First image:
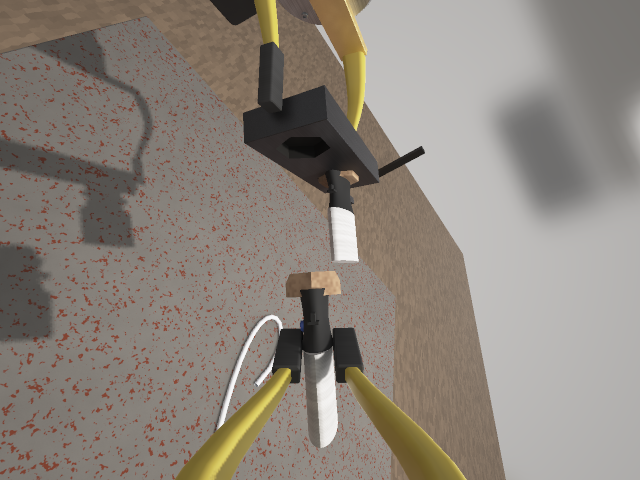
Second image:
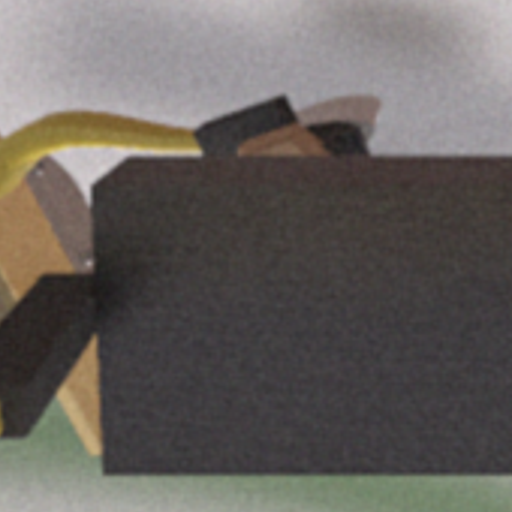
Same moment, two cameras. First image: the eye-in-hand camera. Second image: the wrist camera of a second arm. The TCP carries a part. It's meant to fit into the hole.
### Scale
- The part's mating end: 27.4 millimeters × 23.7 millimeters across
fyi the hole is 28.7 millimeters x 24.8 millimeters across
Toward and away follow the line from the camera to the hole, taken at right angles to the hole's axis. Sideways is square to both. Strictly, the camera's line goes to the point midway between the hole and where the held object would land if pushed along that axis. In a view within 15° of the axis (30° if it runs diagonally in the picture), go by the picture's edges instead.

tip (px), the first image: [313, 273]
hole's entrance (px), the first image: [303, 148]
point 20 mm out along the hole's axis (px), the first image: [306, 185]
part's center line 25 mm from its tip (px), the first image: [317, 329]
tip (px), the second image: [281, 190]
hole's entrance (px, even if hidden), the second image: [260, 287]
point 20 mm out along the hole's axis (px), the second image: [282, 242]
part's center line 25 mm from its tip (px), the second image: [298, 160]
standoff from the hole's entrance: 64.7 mm
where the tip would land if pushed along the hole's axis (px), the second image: [208, 314]
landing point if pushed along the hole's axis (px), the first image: [303, 139]
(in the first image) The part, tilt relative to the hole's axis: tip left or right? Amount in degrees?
0 degrees
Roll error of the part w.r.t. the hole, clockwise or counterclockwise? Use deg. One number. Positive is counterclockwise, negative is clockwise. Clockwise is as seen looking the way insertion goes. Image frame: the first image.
-20
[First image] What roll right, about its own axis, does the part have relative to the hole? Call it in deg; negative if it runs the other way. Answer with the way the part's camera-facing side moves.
20
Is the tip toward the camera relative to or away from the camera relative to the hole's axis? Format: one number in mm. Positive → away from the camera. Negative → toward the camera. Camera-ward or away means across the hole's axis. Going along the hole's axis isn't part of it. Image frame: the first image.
-9.5
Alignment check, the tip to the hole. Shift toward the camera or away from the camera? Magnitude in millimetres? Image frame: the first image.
9.5 mm away
